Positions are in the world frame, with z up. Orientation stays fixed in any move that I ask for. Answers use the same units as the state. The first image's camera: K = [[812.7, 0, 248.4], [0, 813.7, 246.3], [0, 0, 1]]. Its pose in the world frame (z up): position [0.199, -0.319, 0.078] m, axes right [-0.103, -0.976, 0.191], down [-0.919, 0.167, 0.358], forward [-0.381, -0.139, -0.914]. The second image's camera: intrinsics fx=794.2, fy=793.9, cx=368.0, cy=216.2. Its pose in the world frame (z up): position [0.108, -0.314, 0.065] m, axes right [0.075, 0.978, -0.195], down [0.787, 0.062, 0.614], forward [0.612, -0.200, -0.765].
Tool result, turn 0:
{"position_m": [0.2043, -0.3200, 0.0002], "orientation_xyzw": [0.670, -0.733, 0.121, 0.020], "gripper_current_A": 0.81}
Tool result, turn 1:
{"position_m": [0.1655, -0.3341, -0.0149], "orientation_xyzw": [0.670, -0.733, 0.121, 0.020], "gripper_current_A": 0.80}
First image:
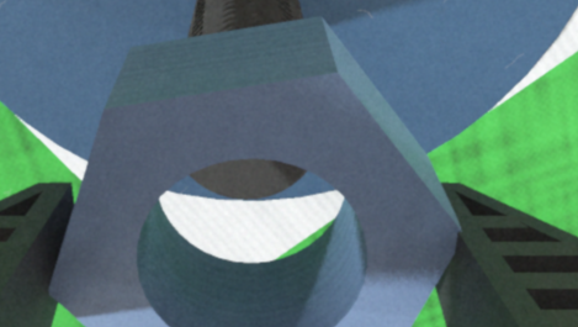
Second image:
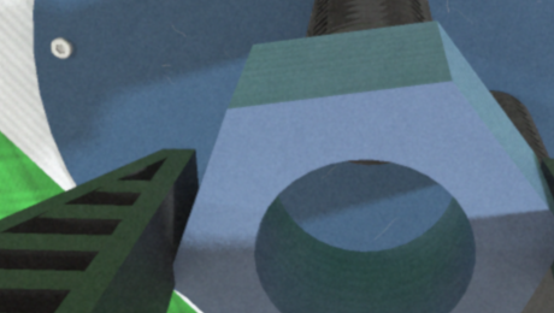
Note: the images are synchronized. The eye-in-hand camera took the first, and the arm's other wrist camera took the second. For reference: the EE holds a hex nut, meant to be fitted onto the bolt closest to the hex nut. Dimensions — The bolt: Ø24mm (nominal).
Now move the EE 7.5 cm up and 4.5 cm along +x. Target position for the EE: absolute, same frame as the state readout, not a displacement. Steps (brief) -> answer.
Now at [0.1655, -0.3341, -0.0149]
Move by [0.0450, 0.0000, 0.0750]
x: 0.1655 + 0.0450 = 0.2105
y: -0.3341 + 0.0000 = -0.3341
z: -0.0149 + 0.0750 = 0.0601
So: [0.2105, -0.3341, 0.0601]
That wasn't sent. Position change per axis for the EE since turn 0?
[-0.0388, -0.0141, -0.0151]
